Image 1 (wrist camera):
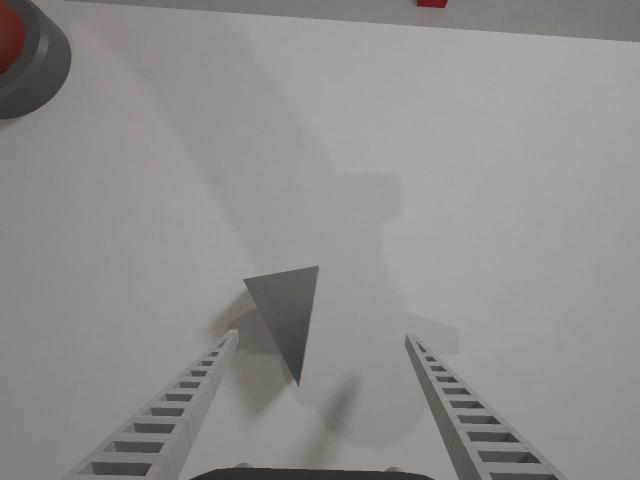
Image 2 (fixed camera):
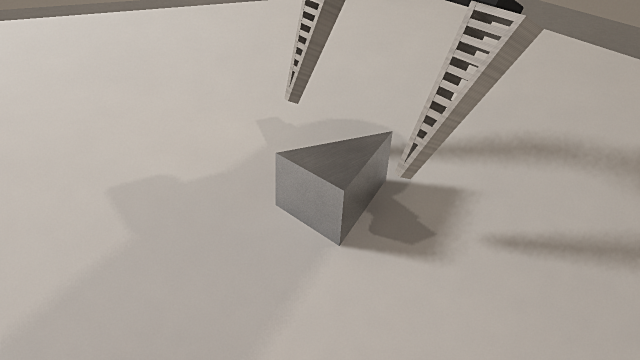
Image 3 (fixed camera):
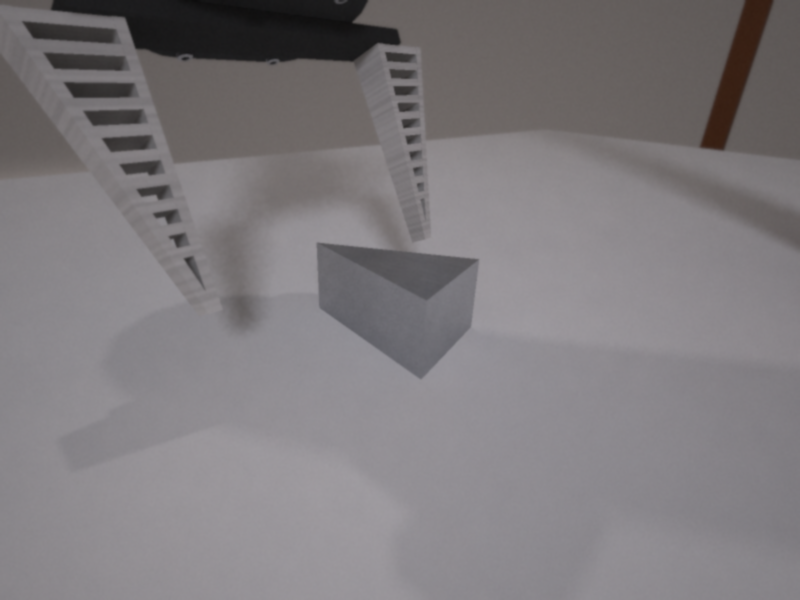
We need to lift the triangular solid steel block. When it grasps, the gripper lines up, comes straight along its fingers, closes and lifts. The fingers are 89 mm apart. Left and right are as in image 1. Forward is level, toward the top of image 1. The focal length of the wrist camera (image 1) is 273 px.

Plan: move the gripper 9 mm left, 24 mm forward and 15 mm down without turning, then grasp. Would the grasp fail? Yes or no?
No

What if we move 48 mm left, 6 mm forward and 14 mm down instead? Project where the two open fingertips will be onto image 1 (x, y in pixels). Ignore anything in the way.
(165, 320) and (314, 323)

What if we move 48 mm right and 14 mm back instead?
(328, 362) and (499, 366)
